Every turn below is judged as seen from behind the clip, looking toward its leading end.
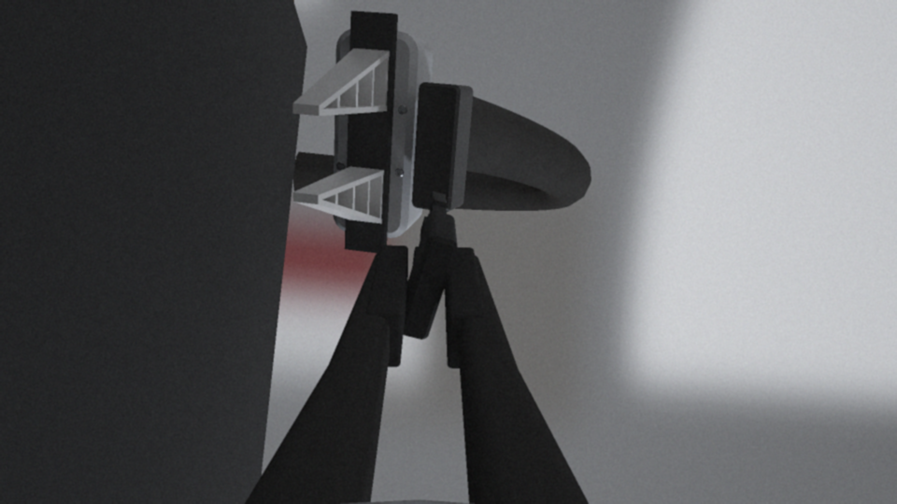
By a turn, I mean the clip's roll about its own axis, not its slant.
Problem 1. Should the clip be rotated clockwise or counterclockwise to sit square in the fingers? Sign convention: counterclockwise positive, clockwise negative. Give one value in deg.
14

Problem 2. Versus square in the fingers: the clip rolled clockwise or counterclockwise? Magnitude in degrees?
14° clockwise
